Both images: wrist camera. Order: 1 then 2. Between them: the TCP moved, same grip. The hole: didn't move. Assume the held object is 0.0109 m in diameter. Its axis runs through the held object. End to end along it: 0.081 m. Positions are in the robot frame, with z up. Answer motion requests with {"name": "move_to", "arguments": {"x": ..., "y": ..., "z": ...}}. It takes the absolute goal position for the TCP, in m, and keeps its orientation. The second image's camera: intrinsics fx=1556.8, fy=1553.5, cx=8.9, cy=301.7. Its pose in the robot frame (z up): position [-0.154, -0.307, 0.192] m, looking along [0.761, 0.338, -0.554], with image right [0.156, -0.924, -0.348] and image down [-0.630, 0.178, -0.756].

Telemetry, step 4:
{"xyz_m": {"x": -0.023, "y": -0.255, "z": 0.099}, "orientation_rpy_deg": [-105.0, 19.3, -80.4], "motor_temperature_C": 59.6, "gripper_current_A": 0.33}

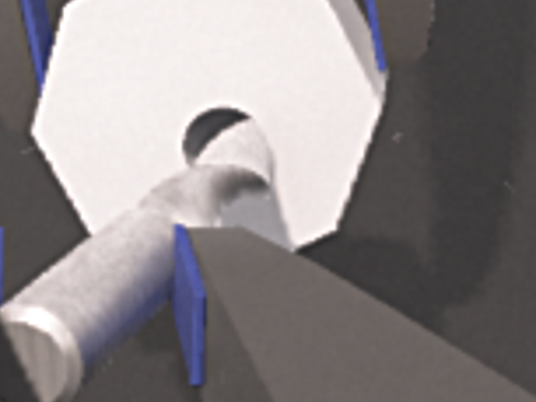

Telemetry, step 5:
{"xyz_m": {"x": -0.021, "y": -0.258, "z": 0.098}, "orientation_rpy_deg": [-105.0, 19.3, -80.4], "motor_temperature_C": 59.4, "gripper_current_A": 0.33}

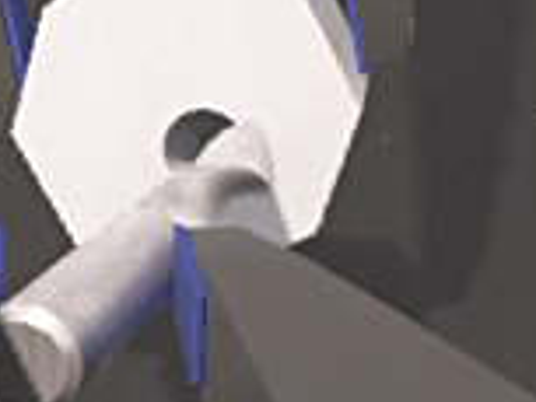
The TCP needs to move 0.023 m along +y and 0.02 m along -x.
{"name": "move_to", "arguments": {"x": -0.041, "y": -0.235, "z": 0.098}}
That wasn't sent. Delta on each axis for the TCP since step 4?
{"x": 0.002, "y": -0.003, "z": -0.001}
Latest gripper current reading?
0.33 A
